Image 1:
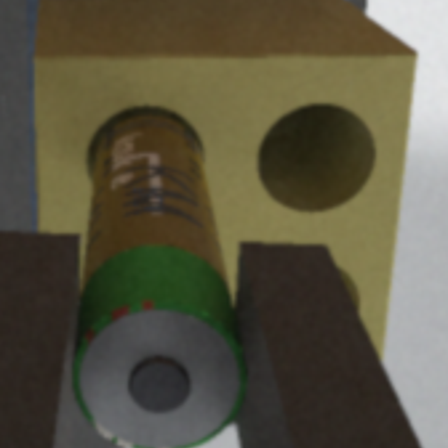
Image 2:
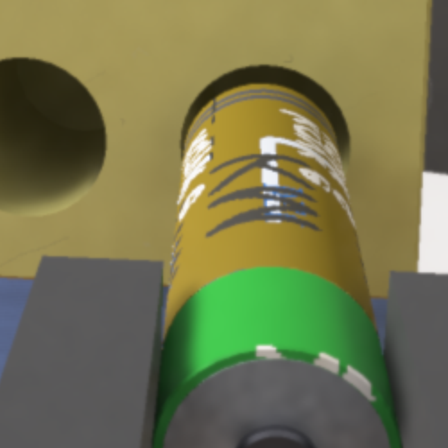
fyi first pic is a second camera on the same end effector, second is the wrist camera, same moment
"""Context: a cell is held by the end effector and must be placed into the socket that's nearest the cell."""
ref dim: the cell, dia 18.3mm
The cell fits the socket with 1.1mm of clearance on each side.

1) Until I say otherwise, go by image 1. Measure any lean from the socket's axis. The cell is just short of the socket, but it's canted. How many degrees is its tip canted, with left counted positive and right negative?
-4°
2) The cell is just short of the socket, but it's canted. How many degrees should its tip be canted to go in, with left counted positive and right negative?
+4°
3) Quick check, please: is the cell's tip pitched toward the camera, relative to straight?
No
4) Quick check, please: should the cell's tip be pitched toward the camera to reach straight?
Yes
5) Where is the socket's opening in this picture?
x=145, y=161
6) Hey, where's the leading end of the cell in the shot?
x=148, y=166
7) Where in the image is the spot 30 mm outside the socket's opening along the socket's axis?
x=164, y=239
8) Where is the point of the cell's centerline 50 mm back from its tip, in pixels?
x=155, y=310
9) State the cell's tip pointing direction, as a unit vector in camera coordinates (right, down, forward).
[0.07, -0.28, 0.96]
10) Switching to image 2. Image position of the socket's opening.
x=264, y=147
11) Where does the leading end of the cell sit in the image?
x=260, y=156
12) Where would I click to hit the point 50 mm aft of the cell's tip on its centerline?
x=271, y=361
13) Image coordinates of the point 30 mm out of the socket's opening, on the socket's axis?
x=247, y=235
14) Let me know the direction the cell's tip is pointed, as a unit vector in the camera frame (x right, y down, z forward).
[0.07, -0.28, 0.96]
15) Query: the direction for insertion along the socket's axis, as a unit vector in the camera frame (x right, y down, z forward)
[0.15, -0.24, 0.96]
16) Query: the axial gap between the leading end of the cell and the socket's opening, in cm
0.3 cm
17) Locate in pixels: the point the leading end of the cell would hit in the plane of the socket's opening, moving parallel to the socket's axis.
x=262, y=149
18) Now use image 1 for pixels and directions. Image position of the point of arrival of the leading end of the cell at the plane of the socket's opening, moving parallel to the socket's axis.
x=147, y=159
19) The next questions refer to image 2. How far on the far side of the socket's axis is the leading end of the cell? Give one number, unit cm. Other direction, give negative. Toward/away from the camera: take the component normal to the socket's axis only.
0.0
